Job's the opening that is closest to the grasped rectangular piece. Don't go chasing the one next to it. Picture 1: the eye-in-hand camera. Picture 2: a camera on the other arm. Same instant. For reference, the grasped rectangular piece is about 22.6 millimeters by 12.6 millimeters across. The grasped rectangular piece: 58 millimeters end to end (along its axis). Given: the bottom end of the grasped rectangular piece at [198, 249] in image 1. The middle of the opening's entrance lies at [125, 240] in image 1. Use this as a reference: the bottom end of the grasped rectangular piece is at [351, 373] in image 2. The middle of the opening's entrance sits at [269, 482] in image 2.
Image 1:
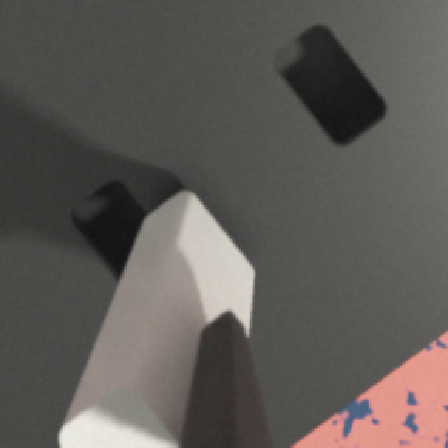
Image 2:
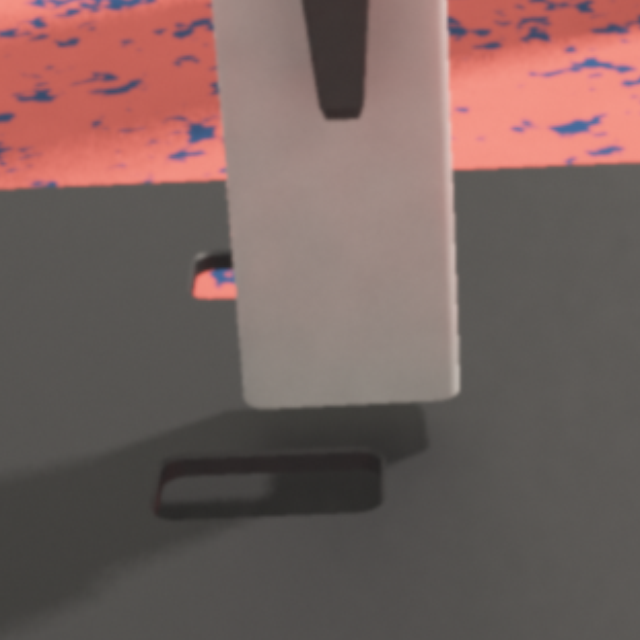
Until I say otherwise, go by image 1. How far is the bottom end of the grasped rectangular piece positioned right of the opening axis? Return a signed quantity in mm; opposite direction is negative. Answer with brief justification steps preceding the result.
Leading end at [198, 249], opening at [125, 240]
Gap along the axis ≈ 5.7 mm
Pushed straight in, it lands at [200, 236]
Its miss has a component of 71.6 px right
Scale that way ≈ 4.89 px/mm
Offset = 71.6 / 4.89 = 14.6 mm
Answer: 14.6
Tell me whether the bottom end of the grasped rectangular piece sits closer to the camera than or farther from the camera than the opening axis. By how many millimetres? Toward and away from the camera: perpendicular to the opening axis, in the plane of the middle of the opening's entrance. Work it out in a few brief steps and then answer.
Image 1: leading end at [198, 249], opening at [125, 240]
Image 2: leading end at [351, 373], opening at [269, 482]
Let g be the gap along the axis, d the offset away from image 1's camera, and s the offset to the right in image 1
s ≈ 14.6 mm
In image 1 it looks -2.9 mm out along the axis: 0.43 g + 0.9 d - 0.08 s = -2.9
In image 2 it looks 10.8 mm out along the axis: 0.87 g - 0.4 d + 0.27 s = 10.8
Solving: g = 5.7 mm, d = -4.7 mm
Answer: closer, 4.7 mm
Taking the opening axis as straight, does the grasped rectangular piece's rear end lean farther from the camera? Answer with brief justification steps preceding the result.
Leading end at [198, 249]
50 mm back along its center line: [155, 430]
If it were straight, that would be at [173, 416]
The difference has a component of 18.7 px farther from the camera
At about 7.18 px/mm, that's 18.7 / 7.18 = 2.6 mm
Its rear end leans asin(2.6 / 50) = 3° that way, so its leading end points closer to the camera
Answer: yes
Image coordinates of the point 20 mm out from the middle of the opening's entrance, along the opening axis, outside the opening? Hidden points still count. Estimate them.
[108, 289]
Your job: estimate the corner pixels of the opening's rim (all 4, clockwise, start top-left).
[65, 215], [116, 176], [185, 266], [134, 304]
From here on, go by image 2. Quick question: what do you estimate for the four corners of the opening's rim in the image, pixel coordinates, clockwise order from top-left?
[162, 456], [381, 447], [381, 509], [151, 519]
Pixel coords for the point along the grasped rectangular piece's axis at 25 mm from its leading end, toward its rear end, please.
[339, 161]
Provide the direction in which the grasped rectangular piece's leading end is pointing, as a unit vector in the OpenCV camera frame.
[0.04, 0.87, 0.49]
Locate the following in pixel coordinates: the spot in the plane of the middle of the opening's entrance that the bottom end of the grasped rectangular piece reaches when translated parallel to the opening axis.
[354, 421]
